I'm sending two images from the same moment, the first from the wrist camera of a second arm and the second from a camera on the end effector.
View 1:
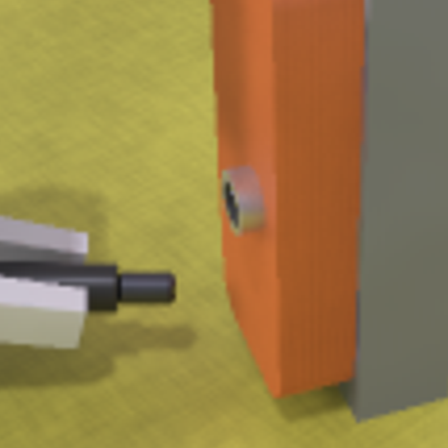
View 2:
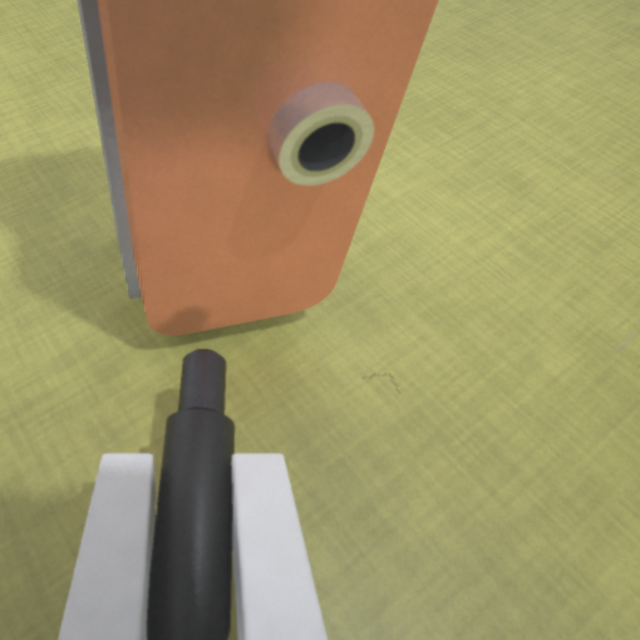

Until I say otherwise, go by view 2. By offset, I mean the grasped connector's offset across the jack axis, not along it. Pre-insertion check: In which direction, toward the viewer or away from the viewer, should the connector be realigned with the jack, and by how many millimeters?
Toward the viewer, 30.5 mm
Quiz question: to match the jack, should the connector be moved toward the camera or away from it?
Toward it
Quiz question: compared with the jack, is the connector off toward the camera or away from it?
Away from it
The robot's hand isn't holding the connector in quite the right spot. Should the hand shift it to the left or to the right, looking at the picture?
It should shift it to the right.
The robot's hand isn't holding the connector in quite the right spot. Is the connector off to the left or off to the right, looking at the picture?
It's off to the left.
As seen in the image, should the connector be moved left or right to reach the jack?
Right
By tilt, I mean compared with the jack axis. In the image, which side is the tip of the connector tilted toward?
Right
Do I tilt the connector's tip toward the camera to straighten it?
Yes.
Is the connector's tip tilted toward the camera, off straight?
No.
